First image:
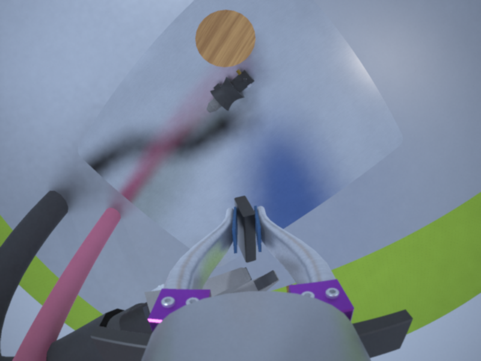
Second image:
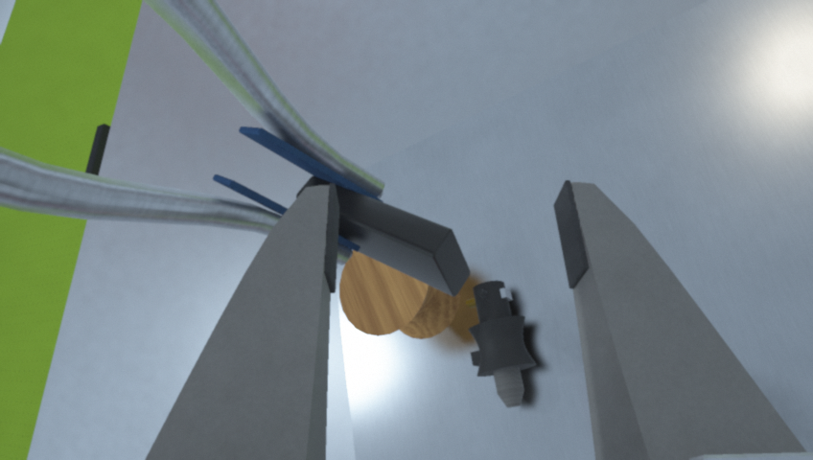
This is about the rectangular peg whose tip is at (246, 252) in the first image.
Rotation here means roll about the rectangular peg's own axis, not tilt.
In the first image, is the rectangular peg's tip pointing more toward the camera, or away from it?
Away
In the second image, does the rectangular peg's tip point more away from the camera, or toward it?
Toward
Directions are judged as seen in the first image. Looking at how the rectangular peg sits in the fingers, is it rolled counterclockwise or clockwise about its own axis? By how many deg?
Counterclockwise, 17°
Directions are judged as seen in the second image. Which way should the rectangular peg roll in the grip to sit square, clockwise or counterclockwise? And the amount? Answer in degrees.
Counterclockwise, 17°
